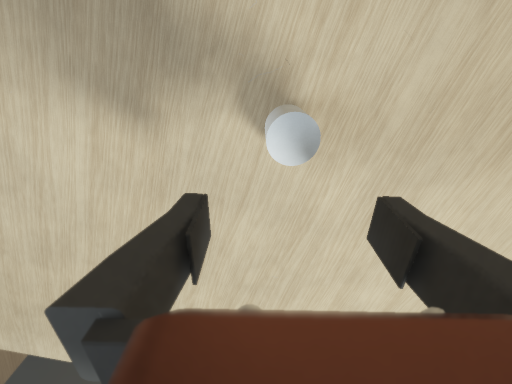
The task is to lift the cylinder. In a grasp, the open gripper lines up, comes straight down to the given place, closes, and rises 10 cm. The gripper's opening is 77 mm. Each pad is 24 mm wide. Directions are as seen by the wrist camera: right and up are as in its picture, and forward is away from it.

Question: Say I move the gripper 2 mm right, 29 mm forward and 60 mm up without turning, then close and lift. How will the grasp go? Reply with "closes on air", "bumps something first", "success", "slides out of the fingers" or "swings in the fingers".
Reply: success

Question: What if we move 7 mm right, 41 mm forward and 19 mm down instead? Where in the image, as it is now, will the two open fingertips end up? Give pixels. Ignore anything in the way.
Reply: (232, 238) and (351, 240)

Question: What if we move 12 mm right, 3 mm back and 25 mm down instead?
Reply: (233, 269) and (399, 272)

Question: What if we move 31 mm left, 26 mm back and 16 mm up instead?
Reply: (112, 177) and (322, 180)

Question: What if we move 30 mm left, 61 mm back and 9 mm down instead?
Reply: (20, 284) and (370, 290)
